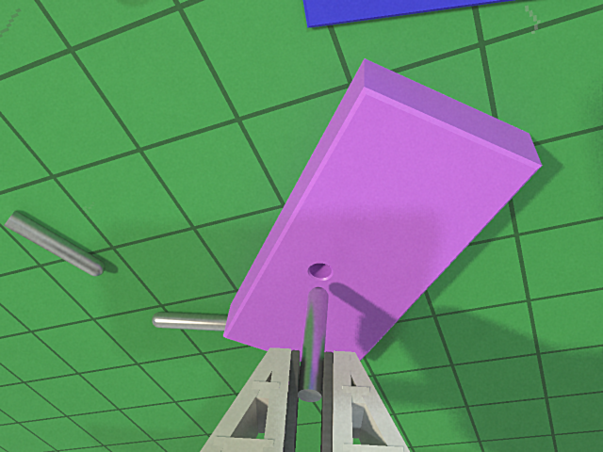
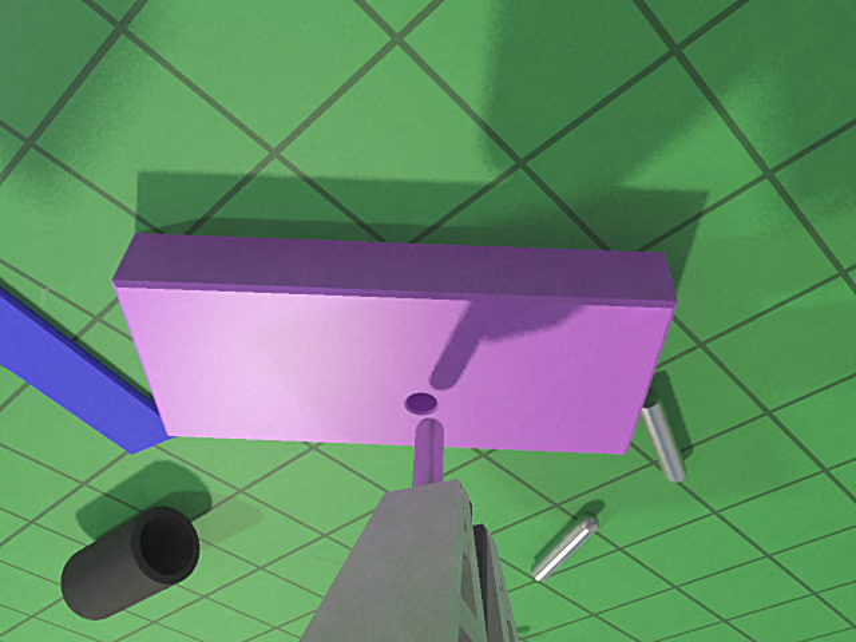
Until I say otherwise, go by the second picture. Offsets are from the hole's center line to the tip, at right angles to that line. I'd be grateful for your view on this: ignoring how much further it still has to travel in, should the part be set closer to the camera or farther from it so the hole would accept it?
farther

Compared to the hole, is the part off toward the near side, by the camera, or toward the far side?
Toward the near side, 0.6 mm.

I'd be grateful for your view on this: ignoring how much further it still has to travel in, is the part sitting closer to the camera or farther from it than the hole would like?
closer

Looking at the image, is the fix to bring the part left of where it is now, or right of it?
The fix is to bring it left.

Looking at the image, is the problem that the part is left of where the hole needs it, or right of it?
It's right of it.
